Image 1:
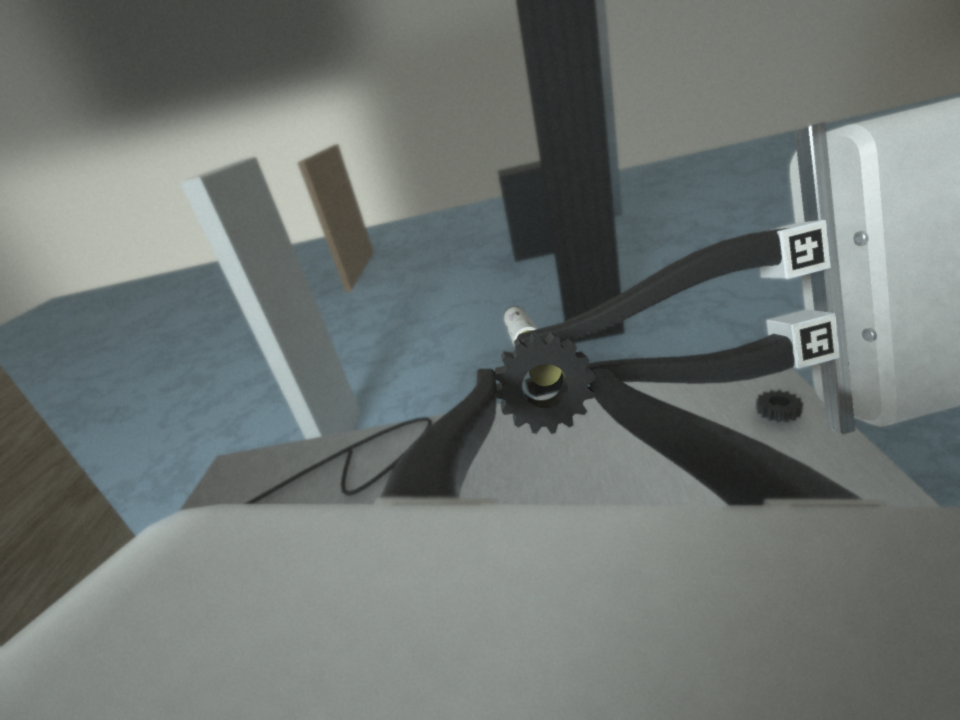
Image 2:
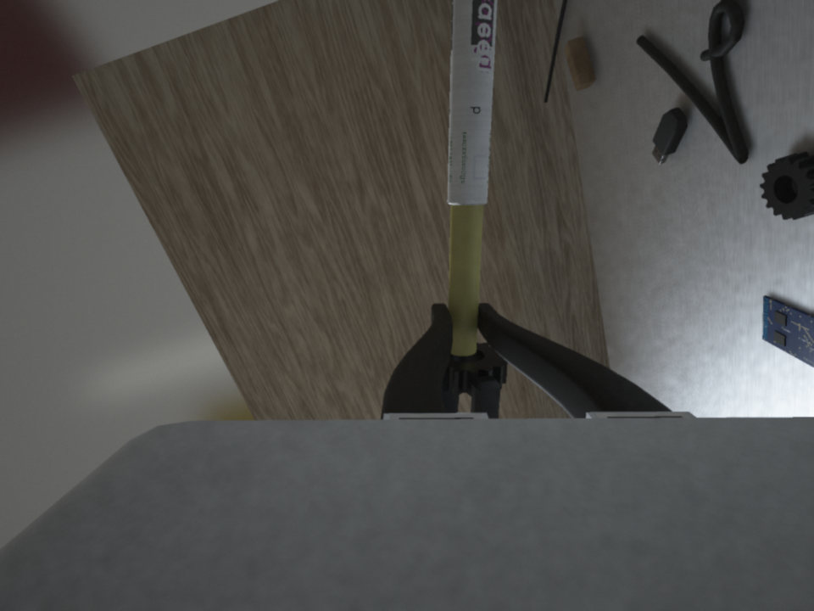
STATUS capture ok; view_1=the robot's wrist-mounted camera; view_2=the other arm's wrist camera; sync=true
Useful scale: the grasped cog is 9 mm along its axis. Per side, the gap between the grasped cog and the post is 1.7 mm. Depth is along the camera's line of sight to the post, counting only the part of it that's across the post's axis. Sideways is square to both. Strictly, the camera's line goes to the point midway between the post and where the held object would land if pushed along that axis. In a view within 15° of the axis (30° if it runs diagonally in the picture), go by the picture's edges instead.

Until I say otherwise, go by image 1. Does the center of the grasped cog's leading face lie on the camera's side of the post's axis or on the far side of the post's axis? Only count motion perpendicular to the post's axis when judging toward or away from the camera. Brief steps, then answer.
Image 1: leading end at (541, 379), post at (545, 370)
Image 2: leading end at (466, 354), post at (461, 350)
Let g be the gap along the axis, d the offset away from image 1's camera, and s the offset to the right in image 1
s ≈ -2.5 mm
In image 1 it looks 2.1 mm out along the axis: 0.26 g + 0.97 d + 0.03 s = 2.1
In image 2 it looks 1.7 mm out along the axis: 0.92 g + 0.05 d + 0.39 s = 1.7
Solving: g = 2.8 mm, d = 1.5 mm
Final answer: far side

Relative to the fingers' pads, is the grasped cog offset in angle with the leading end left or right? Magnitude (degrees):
0 degrees
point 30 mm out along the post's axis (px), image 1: (558, 394)
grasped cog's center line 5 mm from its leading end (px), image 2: (465, 366)
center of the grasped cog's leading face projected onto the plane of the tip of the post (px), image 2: (466, 348)
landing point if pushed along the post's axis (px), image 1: (540, 377)
